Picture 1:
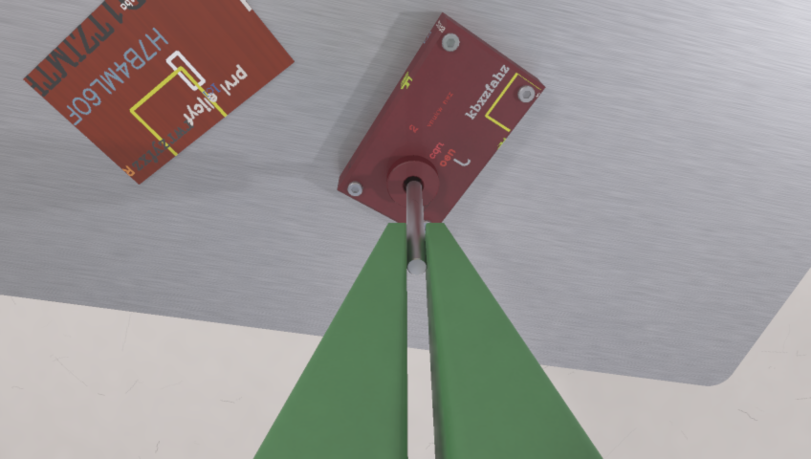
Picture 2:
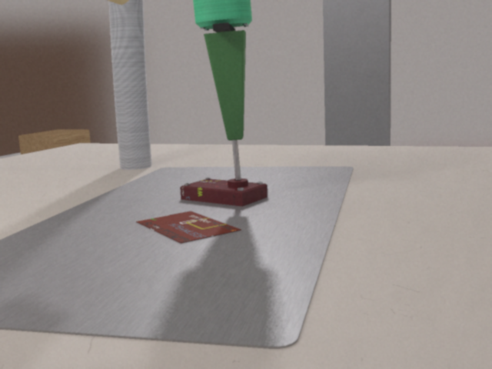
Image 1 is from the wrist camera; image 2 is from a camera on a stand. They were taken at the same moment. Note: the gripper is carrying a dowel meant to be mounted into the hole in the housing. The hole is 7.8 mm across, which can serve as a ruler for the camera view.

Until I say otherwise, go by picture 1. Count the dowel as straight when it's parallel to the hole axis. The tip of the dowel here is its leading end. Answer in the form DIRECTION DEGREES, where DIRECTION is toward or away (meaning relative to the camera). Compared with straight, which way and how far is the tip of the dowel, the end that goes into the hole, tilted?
away 2.8
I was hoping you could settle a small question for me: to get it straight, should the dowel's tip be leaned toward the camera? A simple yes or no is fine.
Yes
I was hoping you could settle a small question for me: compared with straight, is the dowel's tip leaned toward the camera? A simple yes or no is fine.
No
